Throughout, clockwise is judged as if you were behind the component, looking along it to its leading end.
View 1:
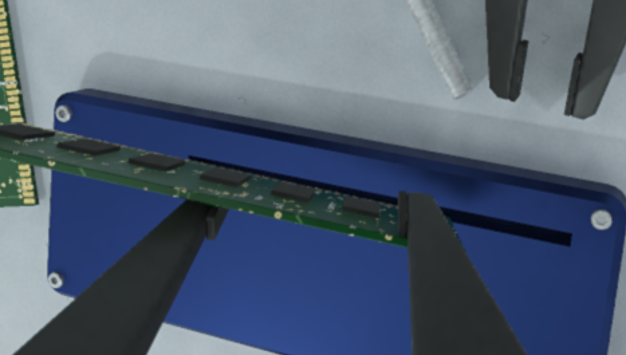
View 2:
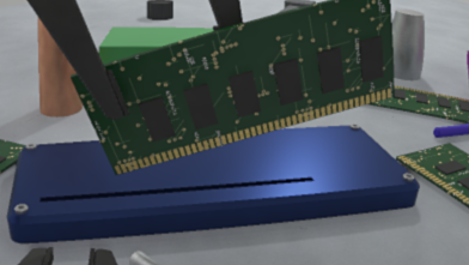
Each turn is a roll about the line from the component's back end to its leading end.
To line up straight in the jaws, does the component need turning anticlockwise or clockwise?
anticlockwise
